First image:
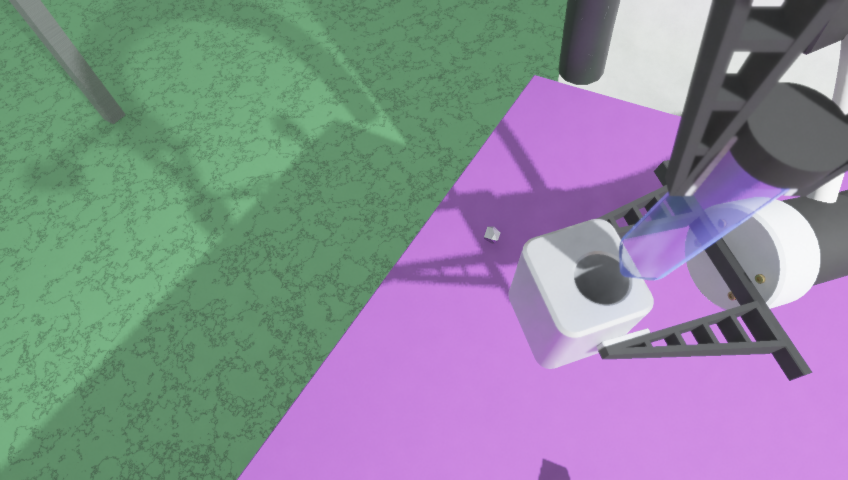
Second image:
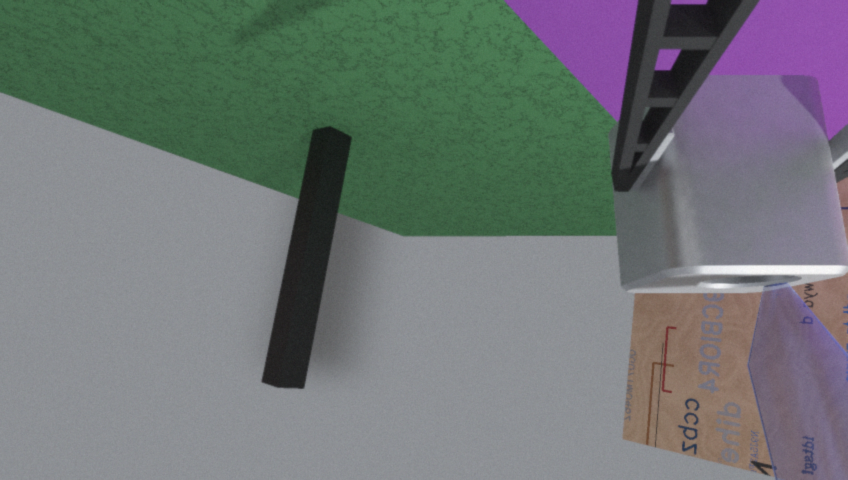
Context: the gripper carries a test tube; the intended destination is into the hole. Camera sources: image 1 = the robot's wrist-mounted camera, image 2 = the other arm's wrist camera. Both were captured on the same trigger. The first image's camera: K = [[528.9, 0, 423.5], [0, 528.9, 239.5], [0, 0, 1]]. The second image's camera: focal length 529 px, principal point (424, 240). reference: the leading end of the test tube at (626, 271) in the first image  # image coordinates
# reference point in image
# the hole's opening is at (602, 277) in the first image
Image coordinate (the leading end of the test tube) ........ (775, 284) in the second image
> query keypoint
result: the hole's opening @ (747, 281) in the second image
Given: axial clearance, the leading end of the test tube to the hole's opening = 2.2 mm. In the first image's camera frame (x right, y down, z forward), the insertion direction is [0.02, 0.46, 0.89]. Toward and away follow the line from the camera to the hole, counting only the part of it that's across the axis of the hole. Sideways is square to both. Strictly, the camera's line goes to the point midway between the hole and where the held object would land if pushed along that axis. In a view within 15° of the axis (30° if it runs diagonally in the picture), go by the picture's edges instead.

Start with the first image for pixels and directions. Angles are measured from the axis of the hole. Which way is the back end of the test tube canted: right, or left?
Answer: It's canted right.
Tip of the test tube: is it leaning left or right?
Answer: Left.
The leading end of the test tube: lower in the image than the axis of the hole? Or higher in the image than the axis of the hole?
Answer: higher
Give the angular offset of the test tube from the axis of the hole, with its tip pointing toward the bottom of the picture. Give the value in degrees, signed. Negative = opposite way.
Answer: -4.2
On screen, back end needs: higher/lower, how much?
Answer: Higher, 4.2°
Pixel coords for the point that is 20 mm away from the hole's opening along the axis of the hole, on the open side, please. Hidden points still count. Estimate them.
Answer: (616, 257)
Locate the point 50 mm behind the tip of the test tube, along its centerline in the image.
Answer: (686, 220)
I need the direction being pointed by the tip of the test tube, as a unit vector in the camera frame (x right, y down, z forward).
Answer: [-0.05, 0.39, 0.92]
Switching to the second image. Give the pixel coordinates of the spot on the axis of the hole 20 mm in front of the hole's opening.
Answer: (757, 355)
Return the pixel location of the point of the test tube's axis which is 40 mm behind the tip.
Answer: (820, 448)
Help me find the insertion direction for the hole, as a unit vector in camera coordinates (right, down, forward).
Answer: [0.00, -0.98, 0.22]
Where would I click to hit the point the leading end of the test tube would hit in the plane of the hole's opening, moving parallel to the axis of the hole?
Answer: (774, 276)
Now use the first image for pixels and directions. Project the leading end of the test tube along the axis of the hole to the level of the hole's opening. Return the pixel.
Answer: (624, 273)
